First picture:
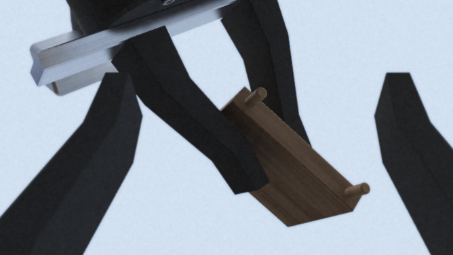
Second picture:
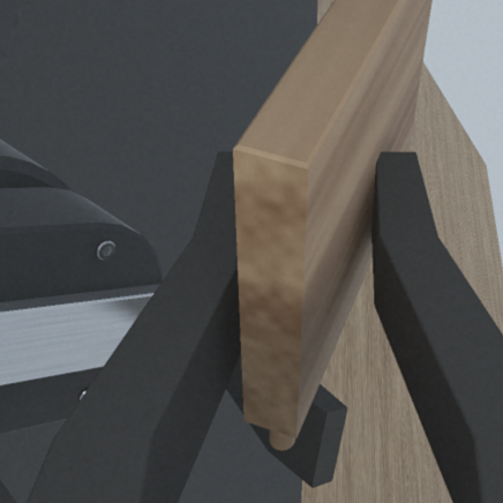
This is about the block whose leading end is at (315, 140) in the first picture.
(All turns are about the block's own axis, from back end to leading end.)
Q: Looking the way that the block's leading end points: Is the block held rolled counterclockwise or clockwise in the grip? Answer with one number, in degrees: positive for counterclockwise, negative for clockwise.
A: -19
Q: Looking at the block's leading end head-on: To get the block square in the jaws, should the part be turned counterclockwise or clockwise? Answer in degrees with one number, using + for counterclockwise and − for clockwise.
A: -19
